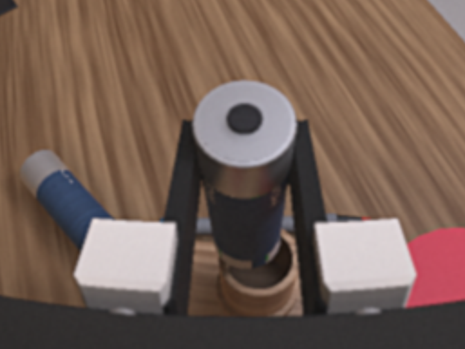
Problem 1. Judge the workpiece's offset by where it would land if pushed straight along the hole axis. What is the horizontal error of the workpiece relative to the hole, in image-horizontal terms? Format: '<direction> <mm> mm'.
left 4.3 mm
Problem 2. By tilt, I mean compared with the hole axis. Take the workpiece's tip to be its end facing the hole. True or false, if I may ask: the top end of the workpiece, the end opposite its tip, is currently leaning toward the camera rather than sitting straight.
True
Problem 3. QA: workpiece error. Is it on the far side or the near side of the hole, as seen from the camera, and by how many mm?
Far side, 5.0 mm
